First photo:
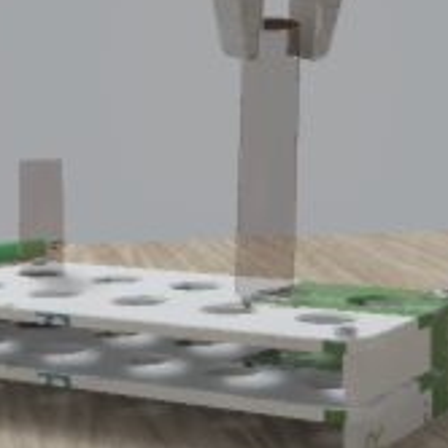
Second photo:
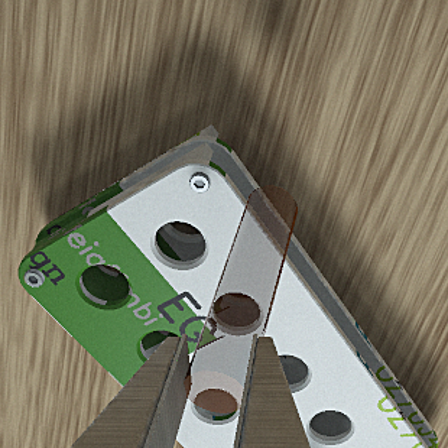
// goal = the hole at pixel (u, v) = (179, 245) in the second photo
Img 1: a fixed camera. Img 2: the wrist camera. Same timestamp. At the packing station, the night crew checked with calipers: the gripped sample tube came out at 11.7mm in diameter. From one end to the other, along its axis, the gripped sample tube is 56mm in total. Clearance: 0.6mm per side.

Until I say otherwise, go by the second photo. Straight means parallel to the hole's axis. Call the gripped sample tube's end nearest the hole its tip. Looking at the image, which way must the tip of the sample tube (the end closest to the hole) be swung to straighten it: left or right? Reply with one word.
left

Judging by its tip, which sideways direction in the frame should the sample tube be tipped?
Left

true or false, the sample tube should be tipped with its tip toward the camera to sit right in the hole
false

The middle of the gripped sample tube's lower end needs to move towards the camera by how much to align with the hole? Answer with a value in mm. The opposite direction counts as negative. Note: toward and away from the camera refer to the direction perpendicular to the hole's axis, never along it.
-22.6
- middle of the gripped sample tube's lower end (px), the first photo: (264, 297)
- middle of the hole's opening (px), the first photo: (327, 318)
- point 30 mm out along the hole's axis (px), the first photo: (326, 180)
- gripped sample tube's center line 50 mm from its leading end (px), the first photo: (270, 50)
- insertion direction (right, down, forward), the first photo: [0.01, 1.00, 0.00]
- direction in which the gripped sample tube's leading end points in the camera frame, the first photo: [-0.03, 0.98, -0.20]
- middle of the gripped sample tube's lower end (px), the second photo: (273, 204)
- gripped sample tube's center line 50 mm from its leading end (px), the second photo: (222, 368)
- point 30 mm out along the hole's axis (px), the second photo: (157, 316)
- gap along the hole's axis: 9.0 mm
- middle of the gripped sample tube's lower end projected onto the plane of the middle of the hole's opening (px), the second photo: (275, 186)
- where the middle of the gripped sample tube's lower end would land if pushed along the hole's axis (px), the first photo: (264, 343)
